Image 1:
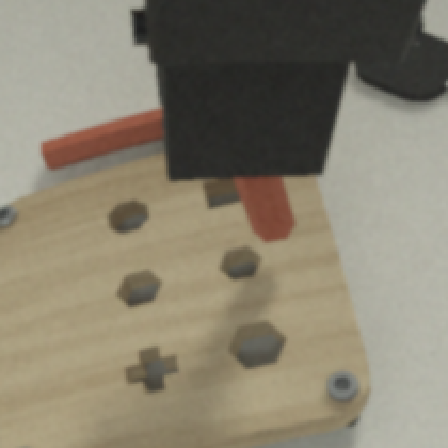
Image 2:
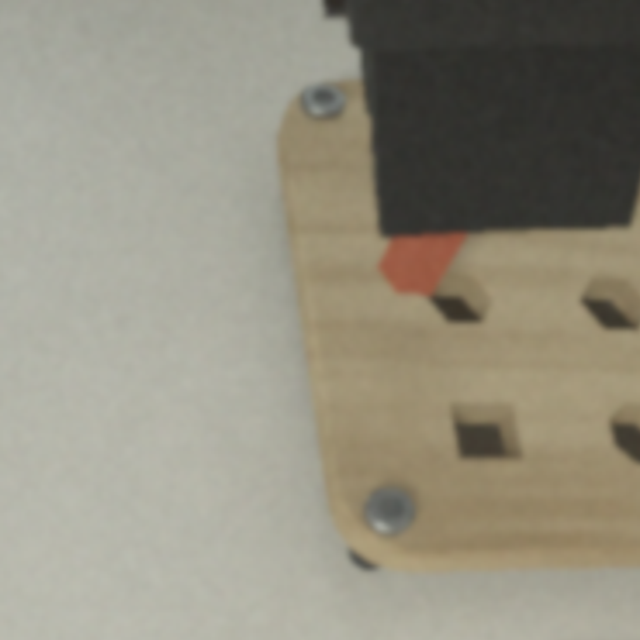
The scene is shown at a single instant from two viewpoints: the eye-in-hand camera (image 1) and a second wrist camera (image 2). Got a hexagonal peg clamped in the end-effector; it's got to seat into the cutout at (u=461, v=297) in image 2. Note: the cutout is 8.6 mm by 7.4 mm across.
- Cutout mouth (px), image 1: (239, 263)
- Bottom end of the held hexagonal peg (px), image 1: (274, 228)
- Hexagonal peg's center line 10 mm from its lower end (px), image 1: (263, 194)
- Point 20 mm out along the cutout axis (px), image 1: (217, 201)
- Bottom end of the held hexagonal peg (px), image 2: (410, 270)
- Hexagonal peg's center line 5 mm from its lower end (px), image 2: (422, 249)
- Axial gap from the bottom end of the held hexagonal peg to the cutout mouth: 7 mm
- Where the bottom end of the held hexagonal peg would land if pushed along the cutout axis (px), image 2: (396, 302)
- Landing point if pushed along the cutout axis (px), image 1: (280, 250)

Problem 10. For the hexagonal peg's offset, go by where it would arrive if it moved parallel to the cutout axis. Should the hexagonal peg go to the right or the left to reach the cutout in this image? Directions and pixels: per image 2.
The right

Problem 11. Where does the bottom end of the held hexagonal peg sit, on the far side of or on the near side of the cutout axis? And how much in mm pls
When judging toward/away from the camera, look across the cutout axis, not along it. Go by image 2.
Near side, 5 mm

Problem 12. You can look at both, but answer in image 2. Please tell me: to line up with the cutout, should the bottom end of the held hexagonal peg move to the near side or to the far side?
Far side

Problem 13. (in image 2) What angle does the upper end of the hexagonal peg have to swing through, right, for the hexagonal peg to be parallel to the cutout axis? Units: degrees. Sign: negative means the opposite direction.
-3

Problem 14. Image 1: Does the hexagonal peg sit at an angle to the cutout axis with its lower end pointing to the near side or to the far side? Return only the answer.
Near side
